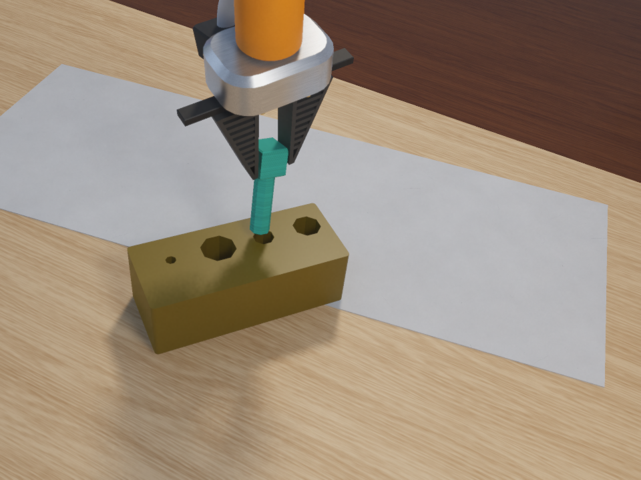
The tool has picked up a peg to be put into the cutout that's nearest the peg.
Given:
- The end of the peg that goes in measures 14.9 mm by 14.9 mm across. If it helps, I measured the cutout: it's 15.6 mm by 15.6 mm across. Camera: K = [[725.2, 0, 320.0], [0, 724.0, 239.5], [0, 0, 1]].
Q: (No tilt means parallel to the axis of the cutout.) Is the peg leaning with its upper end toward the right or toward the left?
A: Its upper end is leaning toward the right.

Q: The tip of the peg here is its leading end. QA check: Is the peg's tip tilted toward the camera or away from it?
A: The tip is tilted 12.8° toward the camera.

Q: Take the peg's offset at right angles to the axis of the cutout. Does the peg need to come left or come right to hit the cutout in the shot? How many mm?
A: Right, 3.7 mm

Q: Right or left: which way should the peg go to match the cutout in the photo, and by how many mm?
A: Right, 3.7 mm

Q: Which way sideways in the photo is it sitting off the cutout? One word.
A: left
